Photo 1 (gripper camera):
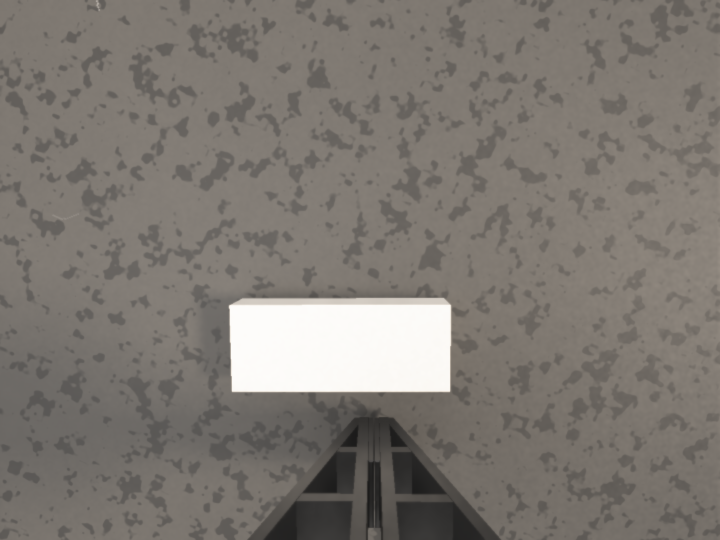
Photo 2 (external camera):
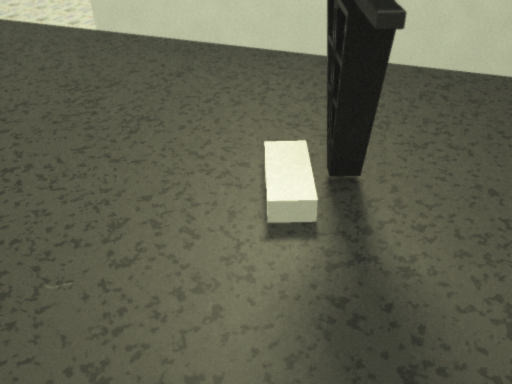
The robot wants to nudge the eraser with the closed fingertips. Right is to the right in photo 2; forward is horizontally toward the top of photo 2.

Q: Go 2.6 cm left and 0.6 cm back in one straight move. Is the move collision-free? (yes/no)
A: no
